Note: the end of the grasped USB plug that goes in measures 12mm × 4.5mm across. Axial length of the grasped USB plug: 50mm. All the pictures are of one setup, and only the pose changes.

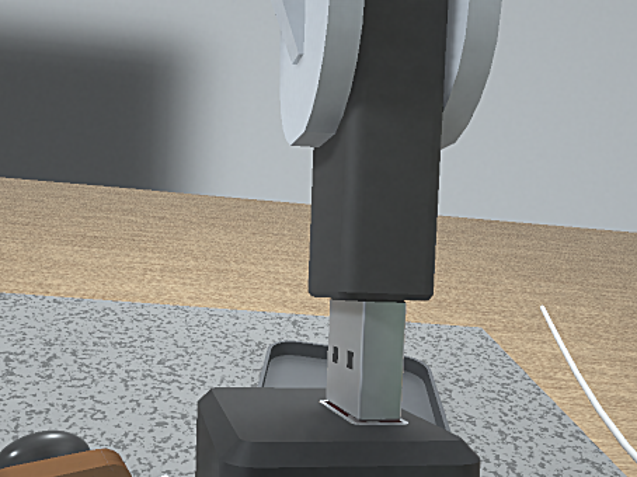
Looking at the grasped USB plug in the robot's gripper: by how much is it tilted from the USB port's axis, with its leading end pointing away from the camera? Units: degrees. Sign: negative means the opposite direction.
0
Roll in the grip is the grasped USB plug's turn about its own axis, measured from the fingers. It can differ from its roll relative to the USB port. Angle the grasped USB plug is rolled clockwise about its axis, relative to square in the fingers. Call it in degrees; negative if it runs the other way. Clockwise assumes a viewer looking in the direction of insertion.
0
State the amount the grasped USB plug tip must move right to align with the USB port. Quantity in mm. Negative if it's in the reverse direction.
0
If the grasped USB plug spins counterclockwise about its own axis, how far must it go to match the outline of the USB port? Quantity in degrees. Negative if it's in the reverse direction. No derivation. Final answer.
0
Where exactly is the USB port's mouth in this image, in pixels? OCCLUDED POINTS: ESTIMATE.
(360, 411)
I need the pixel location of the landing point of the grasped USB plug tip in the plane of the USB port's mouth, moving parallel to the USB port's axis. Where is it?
(360, 411)
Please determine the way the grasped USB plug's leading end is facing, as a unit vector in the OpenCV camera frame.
[-0.03, 1.00, 0.06]
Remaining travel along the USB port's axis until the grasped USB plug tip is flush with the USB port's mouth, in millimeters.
0 mm

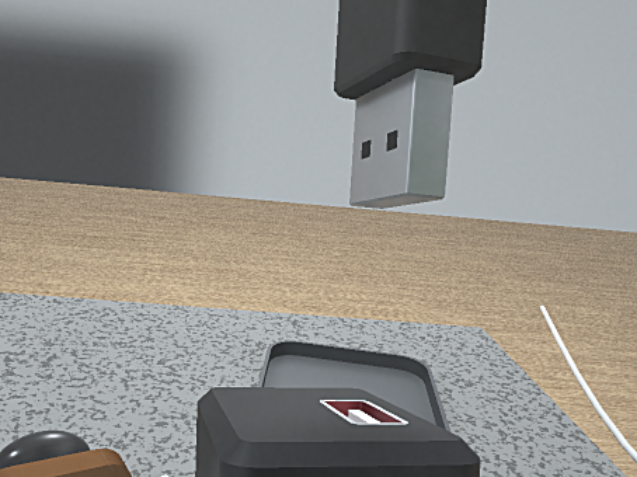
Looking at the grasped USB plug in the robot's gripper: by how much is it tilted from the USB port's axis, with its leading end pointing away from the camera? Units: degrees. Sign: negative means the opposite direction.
1
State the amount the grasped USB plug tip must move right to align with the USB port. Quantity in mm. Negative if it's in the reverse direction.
-2
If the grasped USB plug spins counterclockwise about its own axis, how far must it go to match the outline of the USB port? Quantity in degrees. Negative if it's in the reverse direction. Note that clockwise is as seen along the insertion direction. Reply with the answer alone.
-10
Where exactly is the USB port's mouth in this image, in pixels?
(360, 411)
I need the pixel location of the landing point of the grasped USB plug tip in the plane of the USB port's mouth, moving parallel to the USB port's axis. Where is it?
(383, 412)
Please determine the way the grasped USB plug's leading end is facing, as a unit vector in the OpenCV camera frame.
[-0.05, 0.99, 0.09]
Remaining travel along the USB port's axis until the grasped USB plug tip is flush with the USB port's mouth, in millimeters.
22 mm

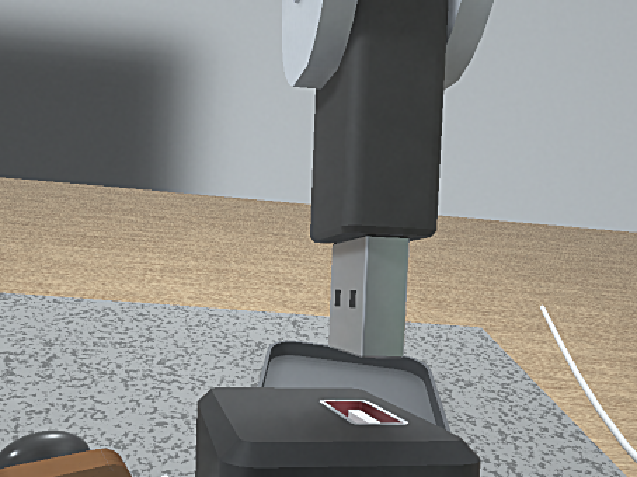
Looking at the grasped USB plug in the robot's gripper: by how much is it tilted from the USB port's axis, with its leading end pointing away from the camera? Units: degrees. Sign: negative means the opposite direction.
0
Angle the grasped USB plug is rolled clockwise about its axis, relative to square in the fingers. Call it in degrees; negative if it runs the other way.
0
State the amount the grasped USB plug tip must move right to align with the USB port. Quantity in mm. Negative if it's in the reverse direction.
0
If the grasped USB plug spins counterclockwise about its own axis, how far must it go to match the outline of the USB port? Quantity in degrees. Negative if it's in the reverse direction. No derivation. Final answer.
0
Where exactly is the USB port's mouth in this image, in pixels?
(360, 411)
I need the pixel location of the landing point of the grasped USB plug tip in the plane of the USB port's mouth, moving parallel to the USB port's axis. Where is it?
(360, 411)
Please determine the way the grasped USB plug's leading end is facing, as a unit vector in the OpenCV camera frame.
[-0.03, 1.00, 0.06]
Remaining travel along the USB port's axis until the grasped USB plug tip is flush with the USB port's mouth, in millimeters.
6 mm

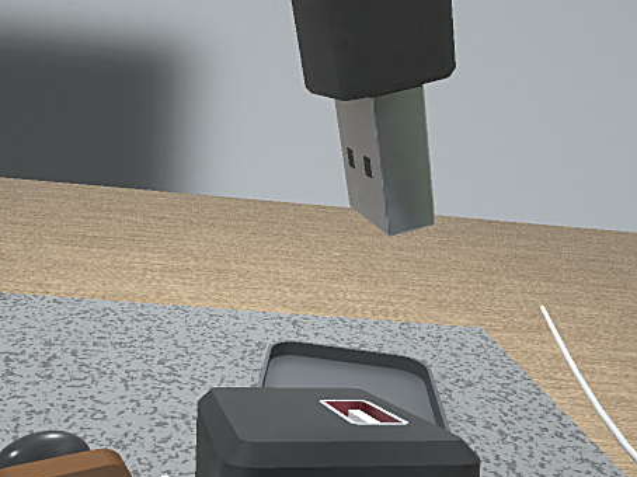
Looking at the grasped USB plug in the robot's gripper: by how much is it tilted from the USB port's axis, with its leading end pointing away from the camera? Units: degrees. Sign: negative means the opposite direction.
24
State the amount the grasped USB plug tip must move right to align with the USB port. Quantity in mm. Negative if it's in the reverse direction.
-2
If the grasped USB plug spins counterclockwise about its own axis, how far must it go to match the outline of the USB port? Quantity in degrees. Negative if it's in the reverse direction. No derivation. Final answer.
3
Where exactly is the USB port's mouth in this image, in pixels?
(360, 411)
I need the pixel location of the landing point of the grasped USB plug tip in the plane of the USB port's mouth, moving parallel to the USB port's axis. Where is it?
(379, 423)
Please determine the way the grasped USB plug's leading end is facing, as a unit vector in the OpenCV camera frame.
[0.20, 0.88, 0.42]
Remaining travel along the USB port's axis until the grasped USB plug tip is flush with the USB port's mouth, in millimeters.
20 mm
